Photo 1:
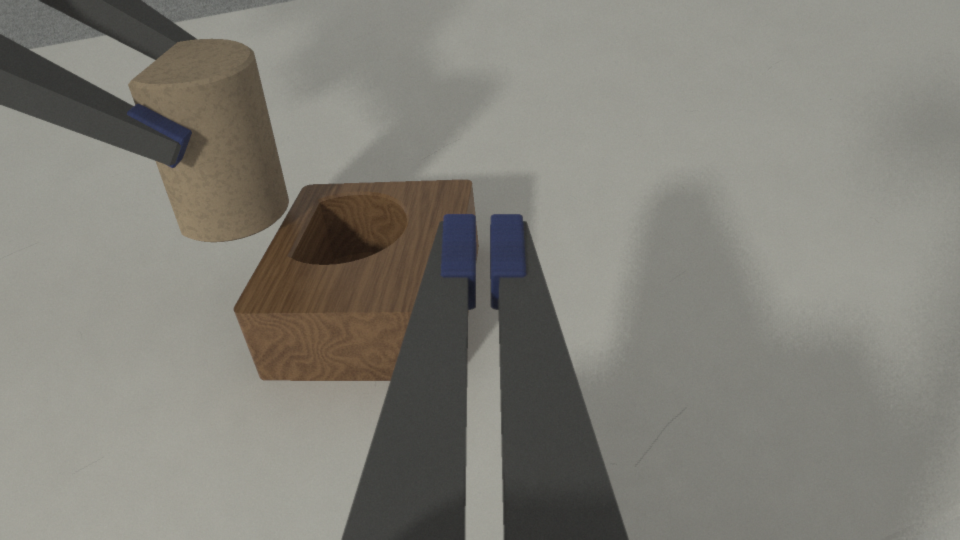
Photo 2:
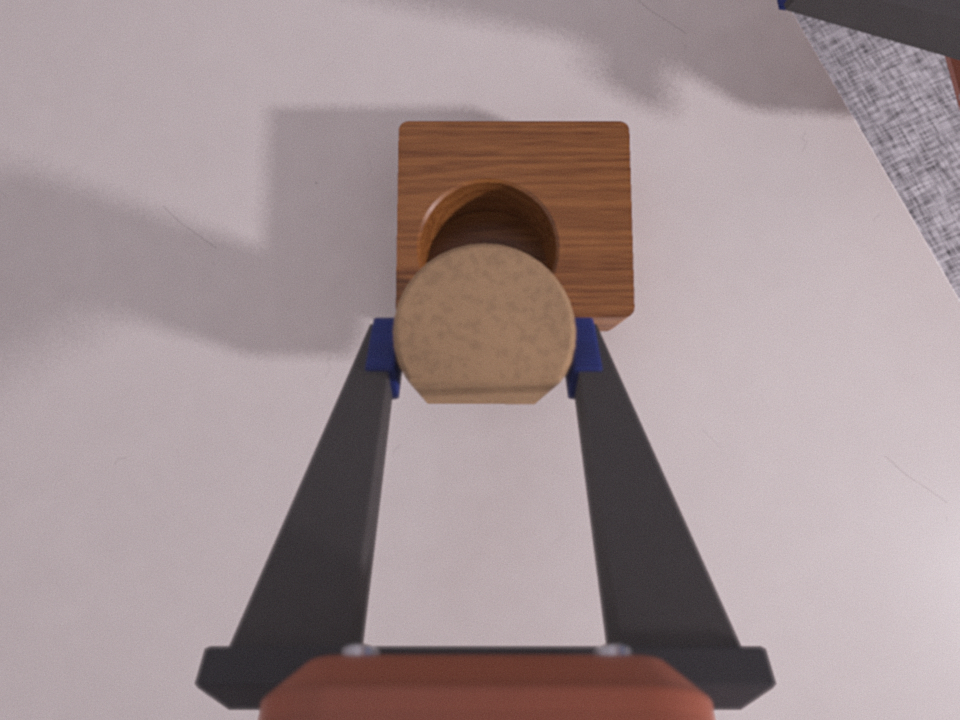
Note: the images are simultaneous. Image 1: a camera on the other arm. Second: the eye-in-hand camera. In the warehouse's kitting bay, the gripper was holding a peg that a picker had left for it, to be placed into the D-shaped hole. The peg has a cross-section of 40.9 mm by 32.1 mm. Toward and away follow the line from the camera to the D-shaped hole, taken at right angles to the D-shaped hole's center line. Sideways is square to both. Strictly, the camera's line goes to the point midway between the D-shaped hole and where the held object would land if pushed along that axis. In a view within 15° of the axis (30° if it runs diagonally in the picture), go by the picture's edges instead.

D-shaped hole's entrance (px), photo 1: [343, 225]
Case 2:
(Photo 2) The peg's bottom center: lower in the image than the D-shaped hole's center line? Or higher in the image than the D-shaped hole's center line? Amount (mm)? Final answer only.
41 mm lower
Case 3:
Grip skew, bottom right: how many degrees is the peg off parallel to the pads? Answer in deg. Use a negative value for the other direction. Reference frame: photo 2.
-1
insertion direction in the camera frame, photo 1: [0.09, 0.80, 0.59]
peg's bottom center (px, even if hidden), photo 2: [481, 367]
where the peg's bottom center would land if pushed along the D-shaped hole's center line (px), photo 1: [237, 224]
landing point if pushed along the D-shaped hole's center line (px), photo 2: [481, 369]
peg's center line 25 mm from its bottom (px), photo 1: [214, 150]
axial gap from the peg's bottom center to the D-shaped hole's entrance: 6 mm
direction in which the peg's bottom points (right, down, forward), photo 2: [-0.01, 0.16, 0.99]
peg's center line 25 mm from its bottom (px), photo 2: [482, 354]
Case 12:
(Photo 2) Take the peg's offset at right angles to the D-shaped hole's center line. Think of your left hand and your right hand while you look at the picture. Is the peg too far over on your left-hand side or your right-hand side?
It's too far over on the left-hand side.
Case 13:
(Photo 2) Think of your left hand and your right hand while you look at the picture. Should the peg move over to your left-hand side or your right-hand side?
It should move over to the right-hand side.
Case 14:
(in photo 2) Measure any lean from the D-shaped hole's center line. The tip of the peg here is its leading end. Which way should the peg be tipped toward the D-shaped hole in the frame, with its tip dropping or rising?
rising
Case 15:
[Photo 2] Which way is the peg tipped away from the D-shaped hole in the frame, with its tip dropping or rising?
dropping
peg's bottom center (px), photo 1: [232, 211]
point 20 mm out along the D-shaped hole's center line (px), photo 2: [489, 226]
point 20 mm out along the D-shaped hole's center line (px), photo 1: [331, 176]
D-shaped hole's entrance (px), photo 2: [488, 246]
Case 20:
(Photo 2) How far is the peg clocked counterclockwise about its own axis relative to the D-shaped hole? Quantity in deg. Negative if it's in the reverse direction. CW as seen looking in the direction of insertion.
0
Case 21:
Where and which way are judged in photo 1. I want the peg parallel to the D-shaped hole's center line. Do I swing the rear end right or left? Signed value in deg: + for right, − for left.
-2
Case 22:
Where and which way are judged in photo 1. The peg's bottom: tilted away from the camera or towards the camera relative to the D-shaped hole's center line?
away
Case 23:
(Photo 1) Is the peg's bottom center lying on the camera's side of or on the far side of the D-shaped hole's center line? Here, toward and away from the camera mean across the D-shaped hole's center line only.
far side
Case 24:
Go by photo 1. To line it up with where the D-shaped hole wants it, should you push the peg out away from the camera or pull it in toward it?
Pull in
